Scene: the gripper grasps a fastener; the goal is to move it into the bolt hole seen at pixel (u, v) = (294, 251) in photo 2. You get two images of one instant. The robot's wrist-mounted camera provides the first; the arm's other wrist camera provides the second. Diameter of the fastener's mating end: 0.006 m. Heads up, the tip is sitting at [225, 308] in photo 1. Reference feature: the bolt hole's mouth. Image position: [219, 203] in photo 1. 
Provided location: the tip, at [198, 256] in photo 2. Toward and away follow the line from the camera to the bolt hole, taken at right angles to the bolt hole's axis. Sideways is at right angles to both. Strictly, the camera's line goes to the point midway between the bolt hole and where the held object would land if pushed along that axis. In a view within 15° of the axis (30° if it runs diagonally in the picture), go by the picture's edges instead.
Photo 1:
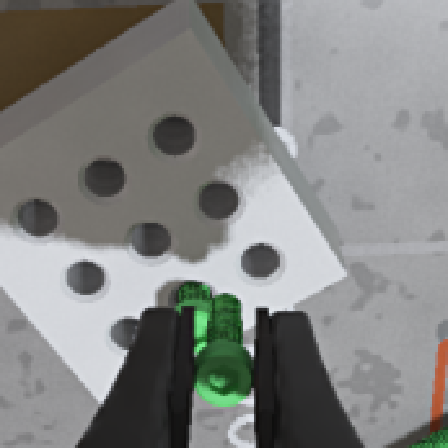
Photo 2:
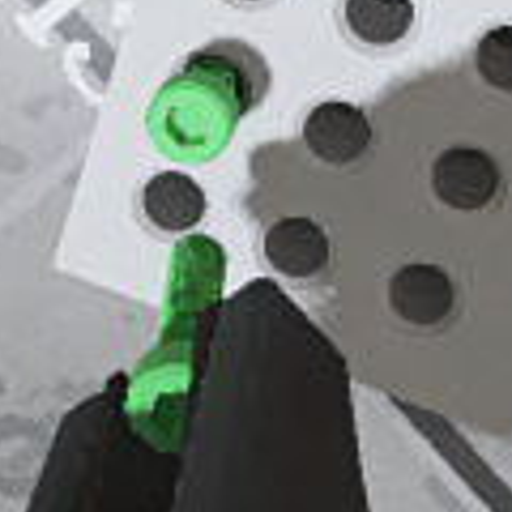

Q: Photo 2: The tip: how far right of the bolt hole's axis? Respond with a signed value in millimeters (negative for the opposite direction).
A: -9
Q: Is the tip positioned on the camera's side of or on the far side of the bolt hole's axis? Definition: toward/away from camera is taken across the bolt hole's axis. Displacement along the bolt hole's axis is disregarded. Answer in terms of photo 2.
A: camera's side
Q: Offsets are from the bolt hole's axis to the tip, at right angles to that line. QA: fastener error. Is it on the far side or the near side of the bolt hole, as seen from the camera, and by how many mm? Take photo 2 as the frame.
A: Near side, 4 mm
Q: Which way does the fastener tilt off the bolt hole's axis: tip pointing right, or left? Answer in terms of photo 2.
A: left
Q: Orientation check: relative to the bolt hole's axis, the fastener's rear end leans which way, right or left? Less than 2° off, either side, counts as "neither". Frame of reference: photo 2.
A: right
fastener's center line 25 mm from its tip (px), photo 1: [223, 370]
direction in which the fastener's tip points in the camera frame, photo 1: [0.02, -0.43, 0.90]
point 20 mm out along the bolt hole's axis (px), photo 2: [264, 329]
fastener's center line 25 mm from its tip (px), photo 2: [180, 392]
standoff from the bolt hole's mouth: 20 mm
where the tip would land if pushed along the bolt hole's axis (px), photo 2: [233, 186]
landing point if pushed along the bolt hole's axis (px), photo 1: [221, 253]
